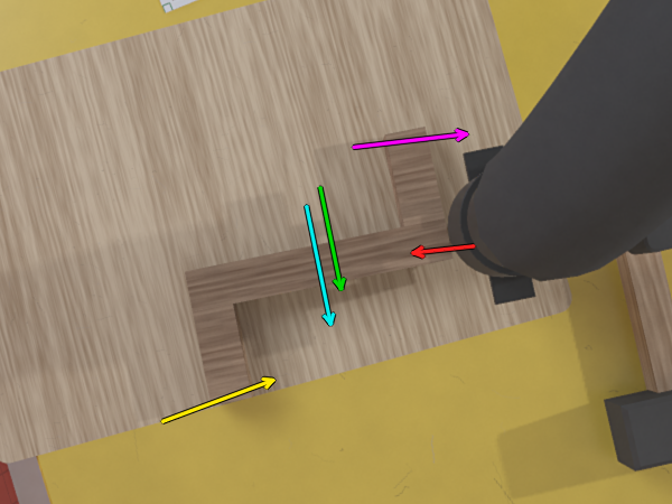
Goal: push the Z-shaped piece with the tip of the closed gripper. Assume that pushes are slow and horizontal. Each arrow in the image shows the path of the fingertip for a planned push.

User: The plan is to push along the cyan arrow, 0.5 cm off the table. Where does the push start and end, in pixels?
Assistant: From [306, 206] to [330, 323]

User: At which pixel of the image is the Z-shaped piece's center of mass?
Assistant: [318, 265]

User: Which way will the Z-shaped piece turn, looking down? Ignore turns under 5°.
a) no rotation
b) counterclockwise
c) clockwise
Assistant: a
